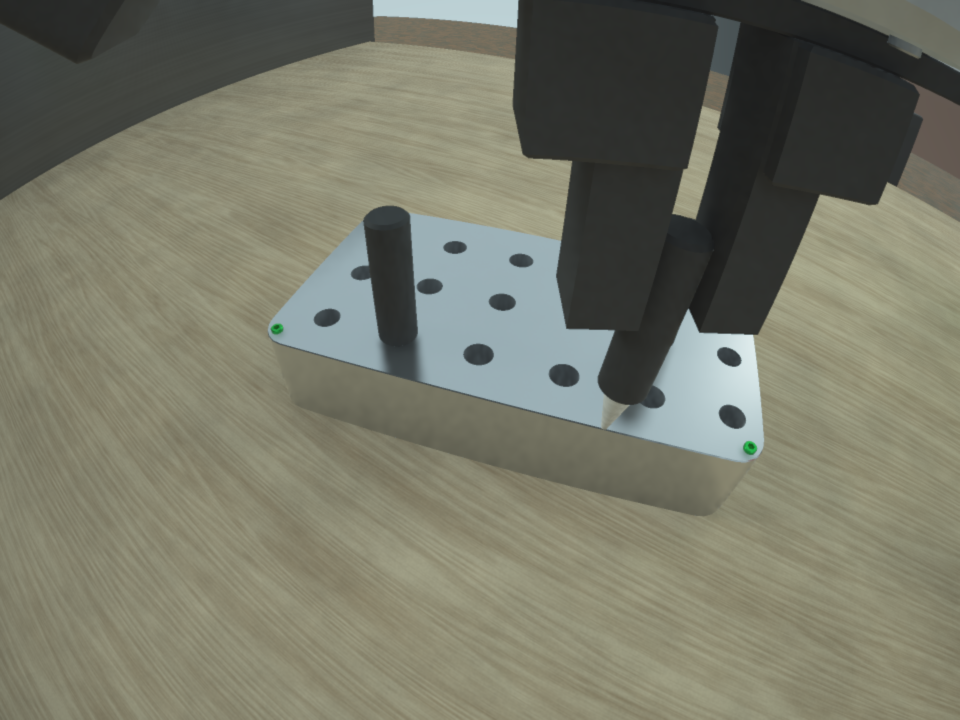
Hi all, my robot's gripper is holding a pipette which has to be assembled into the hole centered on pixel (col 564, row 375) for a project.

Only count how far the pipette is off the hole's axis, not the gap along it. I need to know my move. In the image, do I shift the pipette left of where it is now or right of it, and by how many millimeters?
Left of it, 14.5 mm
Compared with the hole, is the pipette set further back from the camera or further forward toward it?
Further forward
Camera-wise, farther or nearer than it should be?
Nearer
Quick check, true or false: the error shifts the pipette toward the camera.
True
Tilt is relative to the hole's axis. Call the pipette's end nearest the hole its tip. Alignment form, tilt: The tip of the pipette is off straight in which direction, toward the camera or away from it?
The tip is off straight by 2° toward the camera.
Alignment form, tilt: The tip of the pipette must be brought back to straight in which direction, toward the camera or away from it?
The tip must be brought back 2° away from the camera.
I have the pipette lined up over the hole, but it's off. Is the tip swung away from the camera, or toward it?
Toward the camera.
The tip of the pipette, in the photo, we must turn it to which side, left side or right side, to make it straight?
right
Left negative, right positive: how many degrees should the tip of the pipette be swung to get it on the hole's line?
4°
